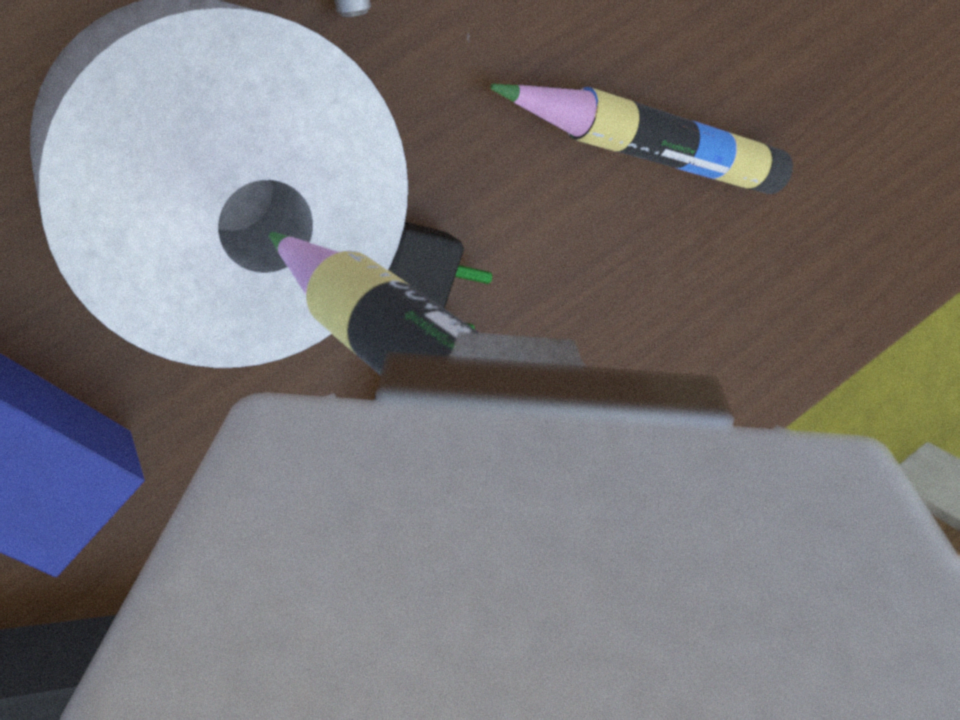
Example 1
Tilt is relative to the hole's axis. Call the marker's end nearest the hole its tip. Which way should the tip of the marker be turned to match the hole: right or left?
Right
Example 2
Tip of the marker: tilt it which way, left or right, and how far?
9.0° to the right
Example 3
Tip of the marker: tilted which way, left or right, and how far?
9.0° to the left
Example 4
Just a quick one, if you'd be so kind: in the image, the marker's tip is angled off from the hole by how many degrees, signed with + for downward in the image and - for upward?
-4.4°
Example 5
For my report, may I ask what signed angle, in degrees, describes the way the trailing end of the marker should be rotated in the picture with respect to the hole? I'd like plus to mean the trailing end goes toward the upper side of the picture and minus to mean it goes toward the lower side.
+4.4°
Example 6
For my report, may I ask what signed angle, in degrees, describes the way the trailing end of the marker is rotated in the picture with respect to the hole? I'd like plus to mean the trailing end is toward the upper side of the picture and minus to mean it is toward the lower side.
-4.4°
